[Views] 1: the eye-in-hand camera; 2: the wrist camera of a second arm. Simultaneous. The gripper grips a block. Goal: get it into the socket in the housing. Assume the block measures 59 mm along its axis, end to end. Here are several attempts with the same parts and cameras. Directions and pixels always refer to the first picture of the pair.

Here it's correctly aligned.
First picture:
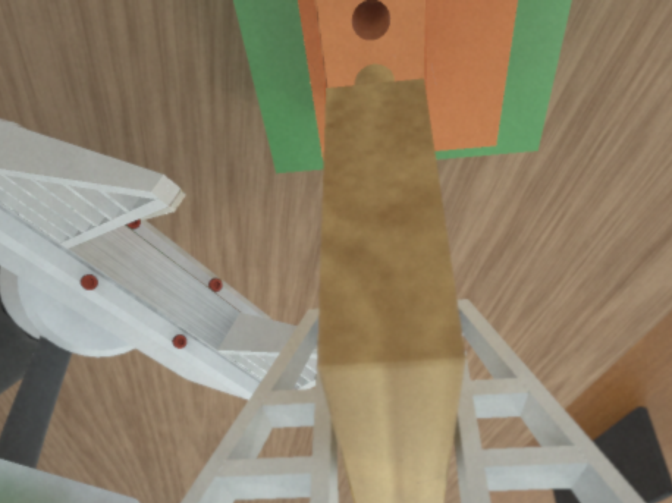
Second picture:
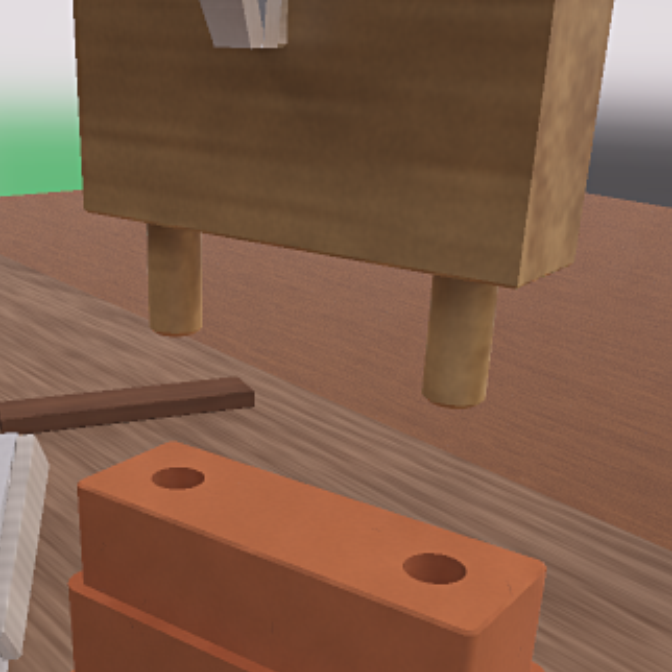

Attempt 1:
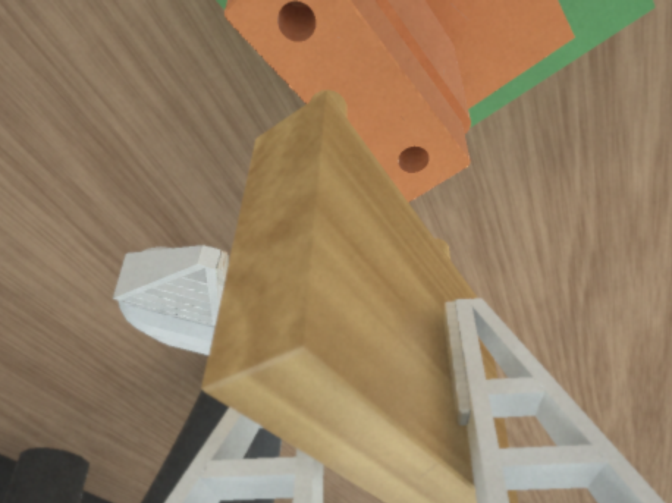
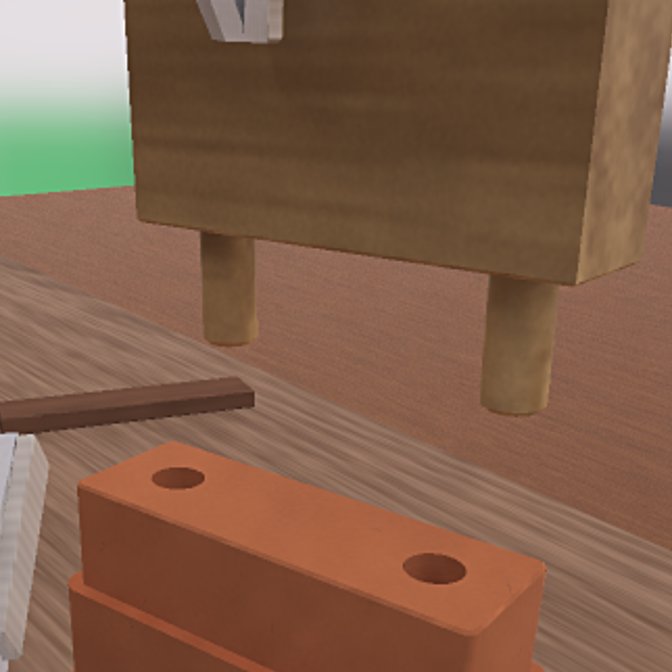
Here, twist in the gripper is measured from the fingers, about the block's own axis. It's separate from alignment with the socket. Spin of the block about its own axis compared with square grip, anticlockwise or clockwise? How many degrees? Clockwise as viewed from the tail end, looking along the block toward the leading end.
29.1° anticlockwise

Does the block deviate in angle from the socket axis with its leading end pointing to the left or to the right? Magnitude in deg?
1.4° right

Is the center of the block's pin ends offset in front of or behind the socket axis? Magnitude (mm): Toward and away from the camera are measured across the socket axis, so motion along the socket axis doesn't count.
6.0 mm behind
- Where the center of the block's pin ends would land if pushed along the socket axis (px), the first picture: (382, 123)

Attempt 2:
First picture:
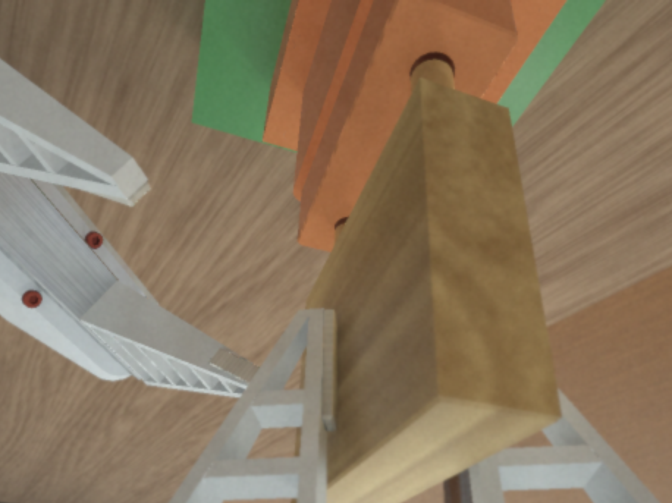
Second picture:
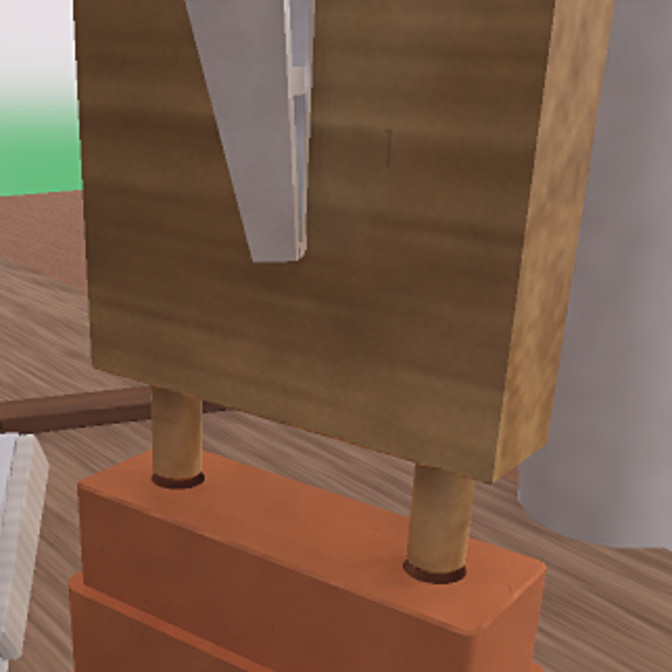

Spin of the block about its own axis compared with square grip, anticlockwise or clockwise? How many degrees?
24.7° clockwise

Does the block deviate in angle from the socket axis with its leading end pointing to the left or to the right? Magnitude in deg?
0.0°

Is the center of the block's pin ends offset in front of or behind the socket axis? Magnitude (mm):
0.0 mm
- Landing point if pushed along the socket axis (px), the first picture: (384, 162)
